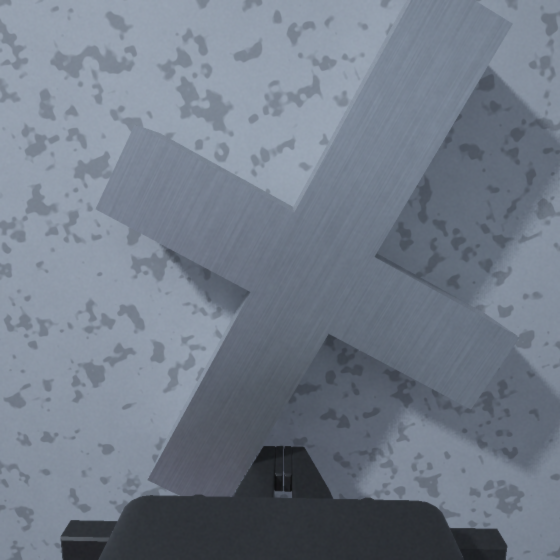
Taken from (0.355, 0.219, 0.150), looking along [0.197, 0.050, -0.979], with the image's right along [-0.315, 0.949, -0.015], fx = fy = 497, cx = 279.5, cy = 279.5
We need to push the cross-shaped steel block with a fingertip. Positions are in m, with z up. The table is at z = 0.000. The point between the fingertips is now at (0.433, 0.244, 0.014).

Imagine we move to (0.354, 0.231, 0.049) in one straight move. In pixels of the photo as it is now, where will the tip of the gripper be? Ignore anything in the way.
(348, 190)

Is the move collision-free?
No

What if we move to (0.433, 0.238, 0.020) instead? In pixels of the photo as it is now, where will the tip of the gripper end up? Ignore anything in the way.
(262, 458)

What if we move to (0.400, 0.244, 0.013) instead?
(320, 352)
